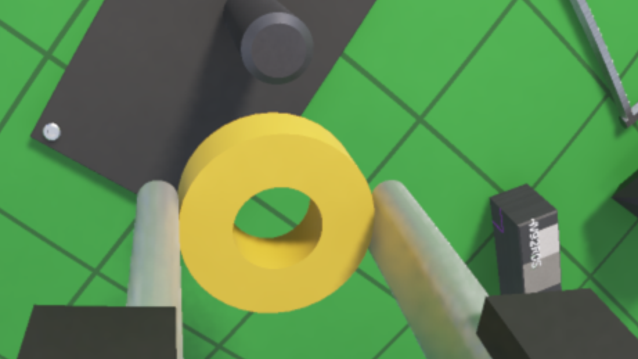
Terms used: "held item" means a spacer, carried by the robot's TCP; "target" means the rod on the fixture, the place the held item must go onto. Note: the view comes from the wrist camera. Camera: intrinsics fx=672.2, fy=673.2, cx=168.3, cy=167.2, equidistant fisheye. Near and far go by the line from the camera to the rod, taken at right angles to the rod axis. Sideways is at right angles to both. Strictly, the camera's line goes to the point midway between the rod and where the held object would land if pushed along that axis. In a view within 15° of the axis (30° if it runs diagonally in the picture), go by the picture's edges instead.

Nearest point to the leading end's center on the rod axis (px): (280, 52)
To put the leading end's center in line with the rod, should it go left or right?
Right
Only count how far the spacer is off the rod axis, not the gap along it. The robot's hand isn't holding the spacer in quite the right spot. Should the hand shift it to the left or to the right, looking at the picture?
It should shift it to the right.
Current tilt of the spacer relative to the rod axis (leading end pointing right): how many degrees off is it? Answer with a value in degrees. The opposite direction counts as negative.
0
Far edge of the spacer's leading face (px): (302, 271)
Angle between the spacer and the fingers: 0°
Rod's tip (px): (279, 50)
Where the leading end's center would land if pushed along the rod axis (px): (267, 196)
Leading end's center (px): (268, 200)
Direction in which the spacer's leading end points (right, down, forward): [0.00, -0.36, 0.93]
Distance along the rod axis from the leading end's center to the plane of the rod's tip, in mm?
Can't tell exactly when looking along the axis: roughly 0 to 14 mm. A side view would settle it.
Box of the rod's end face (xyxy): [251, 23, 306, 77]
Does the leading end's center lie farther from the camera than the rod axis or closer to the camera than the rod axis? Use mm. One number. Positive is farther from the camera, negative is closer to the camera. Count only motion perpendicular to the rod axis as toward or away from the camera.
29.6
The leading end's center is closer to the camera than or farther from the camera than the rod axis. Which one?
Farther
